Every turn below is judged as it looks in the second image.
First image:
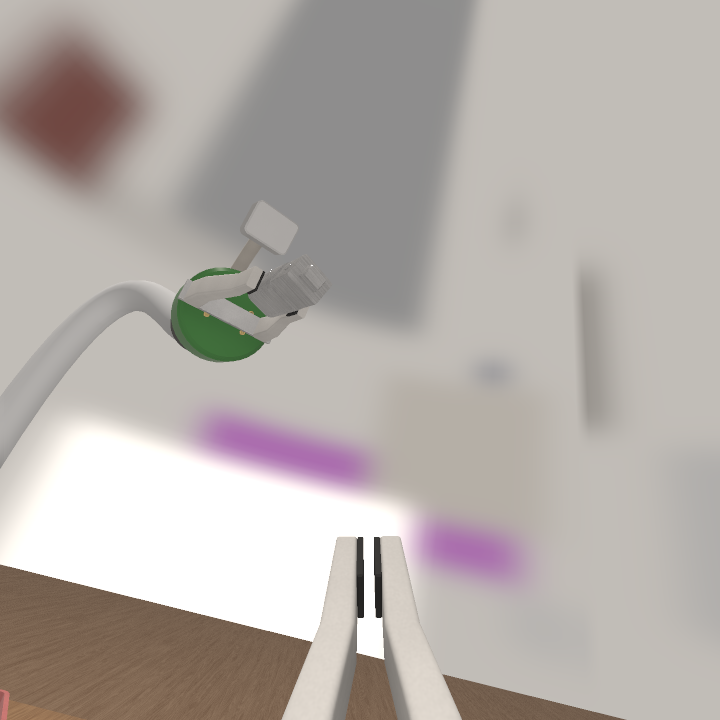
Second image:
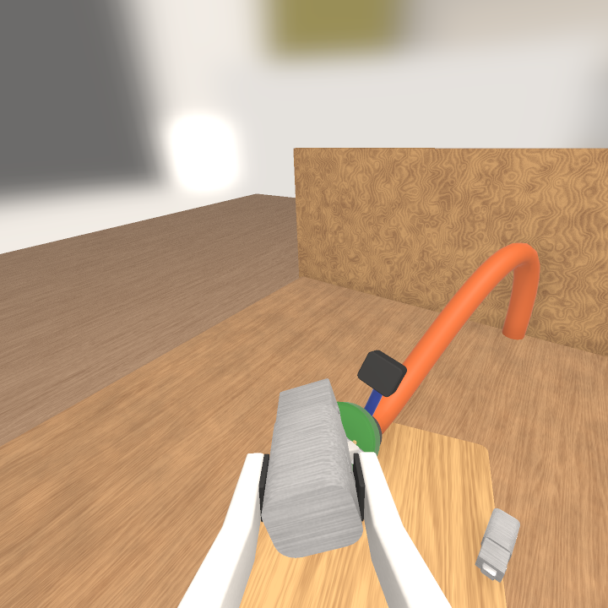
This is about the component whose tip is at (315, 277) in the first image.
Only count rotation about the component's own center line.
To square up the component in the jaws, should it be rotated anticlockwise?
No
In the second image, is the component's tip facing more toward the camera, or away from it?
Away
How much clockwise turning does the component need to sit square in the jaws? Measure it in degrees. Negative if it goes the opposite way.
17
